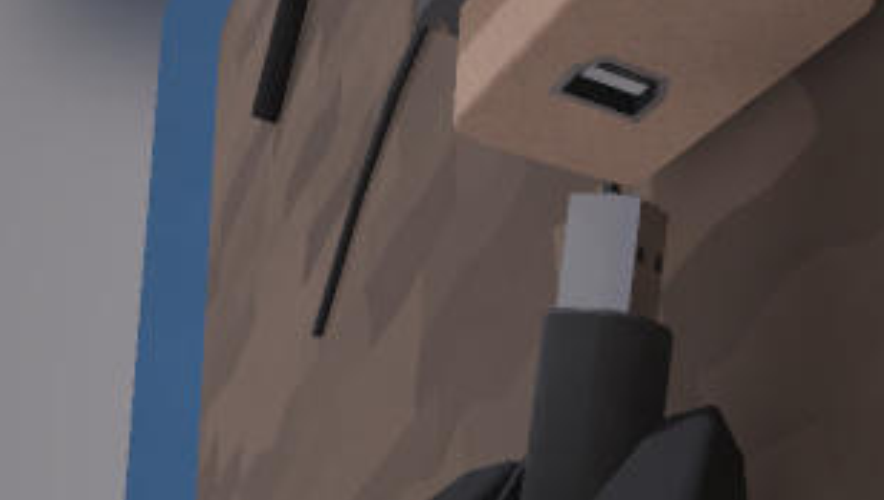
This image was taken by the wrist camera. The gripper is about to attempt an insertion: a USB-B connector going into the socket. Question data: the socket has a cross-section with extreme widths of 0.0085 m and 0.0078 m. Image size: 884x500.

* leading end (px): (623, 204)
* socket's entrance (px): (614, 87)
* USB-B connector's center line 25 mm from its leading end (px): (595, 449)
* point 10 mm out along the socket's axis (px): (612, 176)
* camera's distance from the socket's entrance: 13.4 cm
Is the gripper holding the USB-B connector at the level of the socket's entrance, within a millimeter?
no
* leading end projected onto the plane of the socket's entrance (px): (626, 92)
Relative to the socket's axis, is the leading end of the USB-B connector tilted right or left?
right
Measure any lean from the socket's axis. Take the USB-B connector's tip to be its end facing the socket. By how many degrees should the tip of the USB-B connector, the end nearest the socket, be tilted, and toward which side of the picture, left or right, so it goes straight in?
5° to the left
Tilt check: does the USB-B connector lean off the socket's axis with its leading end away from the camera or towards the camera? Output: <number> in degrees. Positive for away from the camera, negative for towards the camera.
-10
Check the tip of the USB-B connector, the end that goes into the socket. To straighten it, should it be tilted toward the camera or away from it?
Away from it
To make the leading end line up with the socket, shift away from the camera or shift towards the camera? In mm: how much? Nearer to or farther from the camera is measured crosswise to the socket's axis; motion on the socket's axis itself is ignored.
towards, 1 mm
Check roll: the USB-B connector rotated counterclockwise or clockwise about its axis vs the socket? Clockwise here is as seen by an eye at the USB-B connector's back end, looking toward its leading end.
clockwise
